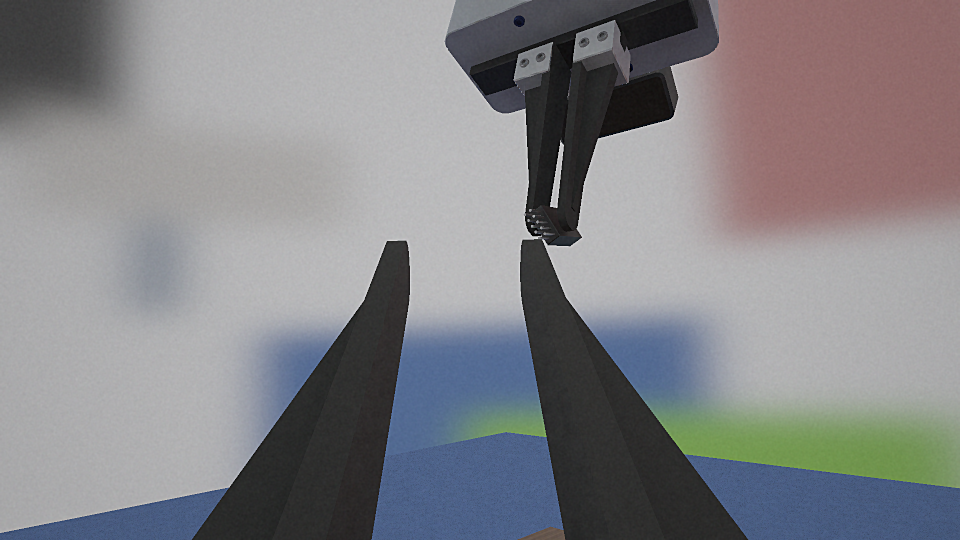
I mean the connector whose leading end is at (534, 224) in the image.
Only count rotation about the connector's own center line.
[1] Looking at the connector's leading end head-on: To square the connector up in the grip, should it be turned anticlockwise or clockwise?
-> Clockwise
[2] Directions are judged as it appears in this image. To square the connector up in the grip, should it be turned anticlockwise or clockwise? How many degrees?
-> Clockwise, 27°
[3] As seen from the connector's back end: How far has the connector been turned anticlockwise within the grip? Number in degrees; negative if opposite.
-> -27
